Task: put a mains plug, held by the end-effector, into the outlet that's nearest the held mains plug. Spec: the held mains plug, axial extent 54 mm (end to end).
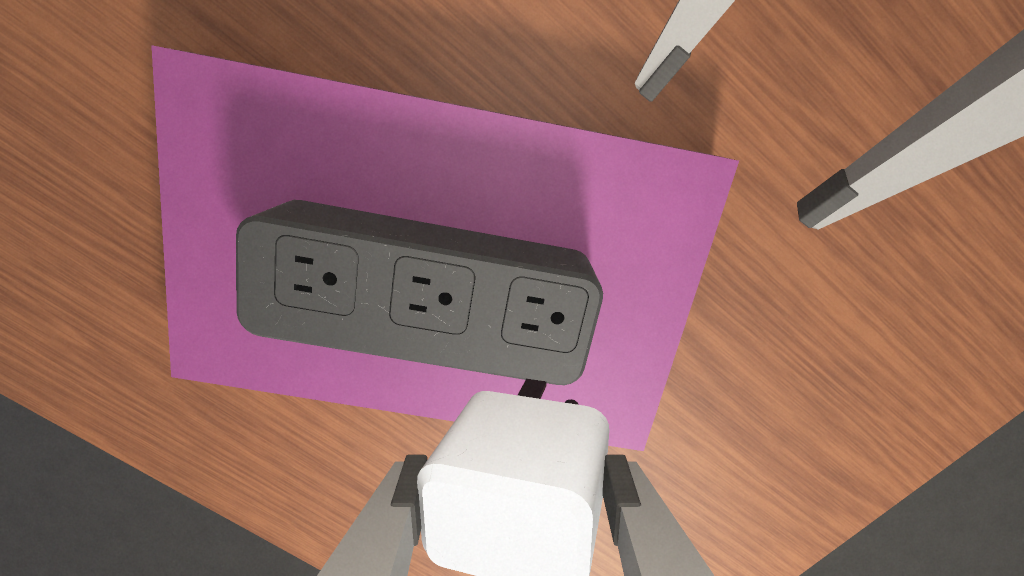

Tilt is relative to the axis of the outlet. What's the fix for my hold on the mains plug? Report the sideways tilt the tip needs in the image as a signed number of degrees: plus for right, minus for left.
-16°
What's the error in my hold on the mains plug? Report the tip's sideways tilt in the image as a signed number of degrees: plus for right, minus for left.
16°
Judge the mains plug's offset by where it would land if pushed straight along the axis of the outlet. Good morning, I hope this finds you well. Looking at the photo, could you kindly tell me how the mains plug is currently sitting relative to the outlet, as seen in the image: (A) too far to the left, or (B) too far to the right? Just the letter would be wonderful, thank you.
A
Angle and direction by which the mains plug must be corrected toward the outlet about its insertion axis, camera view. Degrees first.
10° clockwise
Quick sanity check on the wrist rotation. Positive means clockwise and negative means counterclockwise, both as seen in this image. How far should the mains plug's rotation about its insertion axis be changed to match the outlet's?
10°
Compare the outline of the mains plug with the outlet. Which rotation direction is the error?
Counterclockwise
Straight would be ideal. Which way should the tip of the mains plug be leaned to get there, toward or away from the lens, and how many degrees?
Toward the lens, 3°
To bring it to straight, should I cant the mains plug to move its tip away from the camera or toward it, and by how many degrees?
Tip toward the camera, 3°
